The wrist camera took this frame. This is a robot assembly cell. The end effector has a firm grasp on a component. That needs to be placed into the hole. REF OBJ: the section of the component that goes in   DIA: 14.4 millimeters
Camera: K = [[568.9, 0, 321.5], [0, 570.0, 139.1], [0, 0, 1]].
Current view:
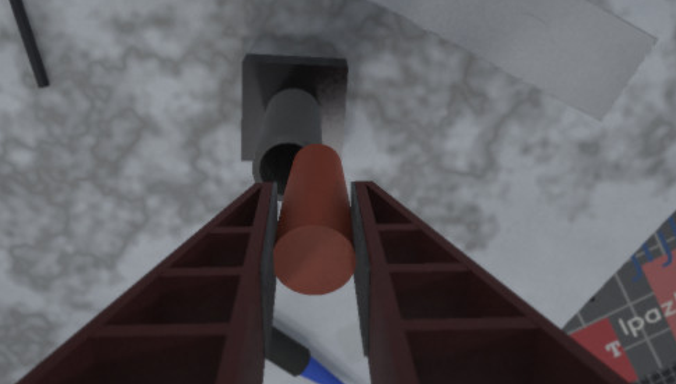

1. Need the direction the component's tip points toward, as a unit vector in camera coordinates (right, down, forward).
[0.01, -0.41, 0.91]
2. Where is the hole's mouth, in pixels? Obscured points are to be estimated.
(288, 169)
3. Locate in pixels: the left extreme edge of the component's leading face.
(293, 164)
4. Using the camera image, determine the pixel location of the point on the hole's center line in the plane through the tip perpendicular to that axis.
(287, 179)
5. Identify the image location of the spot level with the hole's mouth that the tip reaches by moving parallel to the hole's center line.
(317, 156)
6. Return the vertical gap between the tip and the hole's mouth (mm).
6 mm
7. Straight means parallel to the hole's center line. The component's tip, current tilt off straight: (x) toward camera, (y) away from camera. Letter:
x
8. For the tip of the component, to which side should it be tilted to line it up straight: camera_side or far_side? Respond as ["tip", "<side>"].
["tip", "far_side"]
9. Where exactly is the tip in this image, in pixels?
(317, 165)
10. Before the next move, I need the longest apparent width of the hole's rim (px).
57 px
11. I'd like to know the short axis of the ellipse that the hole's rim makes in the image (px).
53 px
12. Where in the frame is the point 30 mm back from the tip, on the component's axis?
(314, 235)
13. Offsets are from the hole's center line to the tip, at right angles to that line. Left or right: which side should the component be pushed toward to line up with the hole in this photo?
left
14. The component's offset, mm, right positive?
7 mm
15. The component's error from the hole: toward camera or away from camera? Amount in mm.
Toward camera, 4 mm.
